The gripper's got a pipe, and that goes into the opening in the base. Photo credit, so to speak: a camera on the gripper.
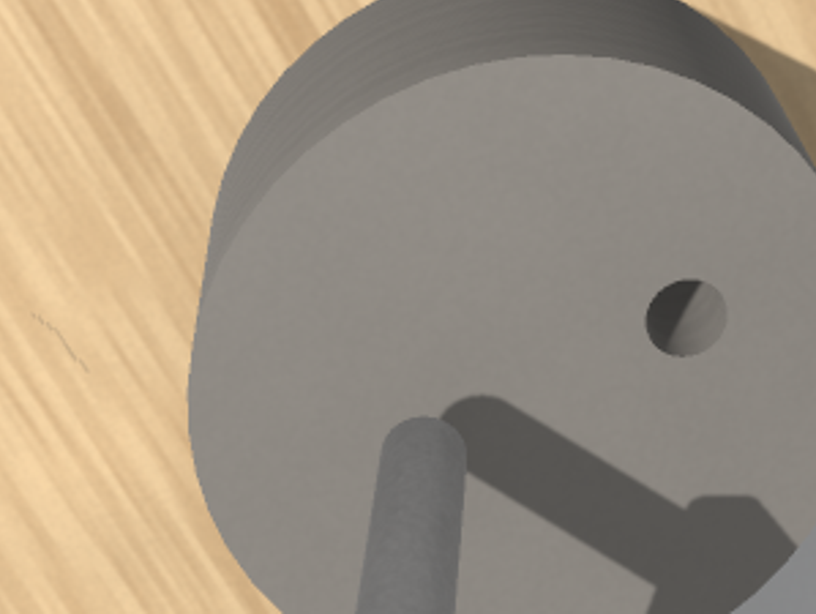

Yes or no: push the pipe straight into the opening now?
No. Swing the pipe's tail end 6.9° right and 2.2° farther from the camera, pivoting on its tip. Shift the pipe 23 mm right and 1 mm closer to the camera. Then guide it straight in.
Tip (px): (423, 456)
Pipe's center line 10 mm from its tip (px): (412, 549)
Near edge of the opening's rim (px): (679, 280)
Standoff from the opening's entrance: 7 mm
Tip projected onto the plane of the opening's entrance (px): (420, 402)
